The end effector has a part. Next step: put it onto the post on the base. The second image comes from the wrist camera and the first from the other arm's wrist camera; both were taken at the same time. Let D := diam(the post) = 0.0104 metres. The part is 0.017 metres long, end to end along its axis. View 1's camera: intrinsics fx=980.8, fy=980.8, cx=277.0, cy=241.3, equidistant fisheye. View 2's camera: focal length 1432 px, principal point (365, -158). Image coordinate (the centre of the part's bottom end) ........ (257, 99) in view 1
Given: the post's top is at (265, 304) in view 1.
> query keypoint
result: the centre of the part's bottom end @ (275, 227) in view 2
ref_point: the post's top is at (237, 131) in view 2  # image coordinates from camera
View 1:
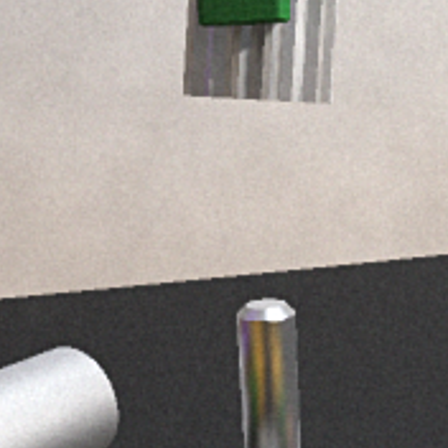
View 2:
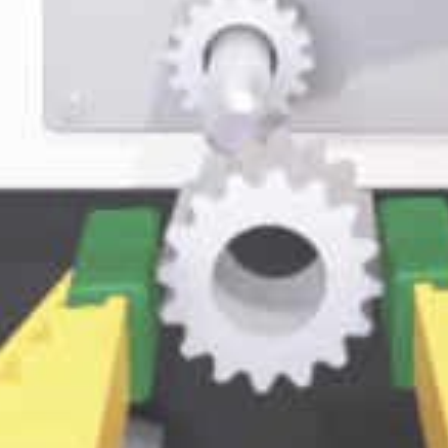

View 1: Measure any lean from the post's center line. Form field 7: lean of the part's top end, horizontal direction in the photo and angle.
Right, 6.0°

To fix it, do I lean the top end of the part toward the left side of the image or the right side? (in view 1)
Left side

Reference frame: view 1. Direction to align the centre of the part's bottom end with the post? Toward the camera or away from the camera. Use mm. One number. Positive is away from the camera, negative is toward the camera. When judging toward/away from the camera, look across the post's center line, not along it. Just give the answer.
+5

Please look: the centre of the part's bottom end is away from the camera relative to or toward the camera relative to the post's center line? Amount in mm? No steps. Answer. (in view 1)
Toward, 5 mm
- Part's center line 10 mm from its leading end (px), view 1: (260, 39)
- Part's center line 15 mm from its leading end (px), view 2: (270, 273)
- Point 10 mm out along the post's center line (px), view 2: (236, 157)
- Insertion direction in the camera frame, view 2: [-0.07, -0.17, 0.98]
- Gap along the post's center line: 36 mm
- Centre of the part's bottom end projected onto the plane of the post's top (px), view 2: (272, 120)
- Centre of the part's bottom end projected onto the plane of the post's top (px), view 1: (267, 311)

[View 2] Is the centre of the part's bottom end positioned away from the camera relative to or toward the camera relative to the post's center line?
Toward

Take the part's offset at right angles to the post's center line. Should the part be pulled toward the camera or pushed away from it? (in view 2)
pushed

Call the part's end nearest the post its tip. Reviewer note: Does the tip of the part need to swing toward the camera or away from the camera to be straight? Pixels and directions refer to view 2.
The tip needs to swing 5.5° toward the camera.

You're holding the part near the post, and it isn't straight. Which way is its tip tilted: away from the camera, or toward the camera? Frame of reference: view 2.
away
